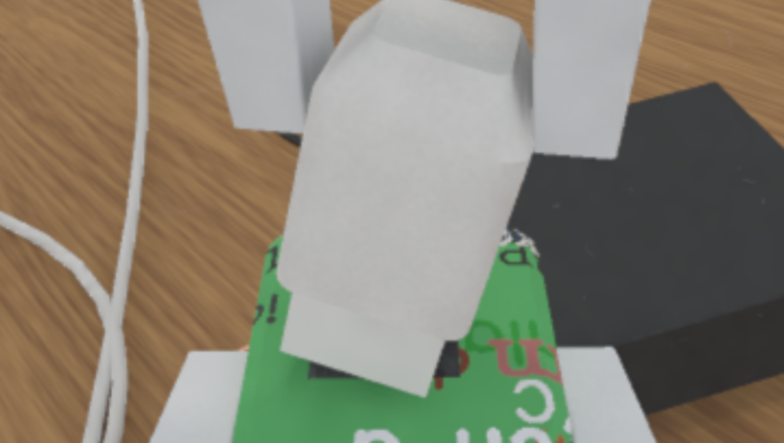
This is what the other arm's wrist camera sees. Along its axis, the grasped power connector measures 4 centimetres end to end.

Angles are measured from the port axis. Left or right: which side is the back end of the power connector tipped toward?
Right

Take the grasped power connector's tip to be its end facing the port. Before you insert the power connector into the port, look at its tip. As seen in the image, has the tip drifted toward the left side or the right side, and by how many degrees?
The left side, 12.2 degrees

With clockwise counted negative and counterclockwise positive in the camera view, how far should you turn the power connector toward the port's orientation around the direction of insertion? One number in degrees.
+12.6°

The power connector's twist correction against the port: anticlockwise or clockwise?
The twist correction is anticlockwise.

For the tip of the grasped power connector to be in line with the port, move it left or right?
Right

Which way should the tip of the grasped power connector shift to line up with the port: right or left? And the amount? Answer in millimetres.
2.2 mm right

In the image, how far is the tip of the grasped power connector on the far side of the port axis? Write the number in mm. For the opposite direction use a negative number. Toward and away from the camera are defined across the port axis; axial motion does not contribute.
-1.6

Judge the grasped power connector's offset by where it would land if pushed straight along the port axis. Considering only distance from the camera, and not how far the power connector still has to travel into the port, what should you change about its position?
Move it farther from the camera

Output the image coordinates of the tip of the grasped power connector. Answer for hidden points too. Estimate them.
(366,333)

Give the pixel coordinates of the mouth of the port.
(385,332)

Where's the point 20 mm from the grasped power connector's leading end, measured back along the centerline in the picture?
(403,198)

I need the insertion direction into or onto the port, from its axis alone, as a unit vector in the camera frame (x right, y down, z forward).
[-0.01, 0.86, 0.51]

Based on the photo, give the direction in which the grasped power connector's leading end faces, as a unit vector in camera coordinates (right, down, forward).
[-0.22, 0.85, 0.49]

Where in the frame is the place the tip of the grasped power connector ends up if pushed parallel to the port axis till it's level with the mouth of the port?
(366,344)

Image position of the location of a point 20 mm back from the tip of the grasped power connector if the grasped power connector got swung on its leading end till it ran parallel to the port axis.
(361,196)
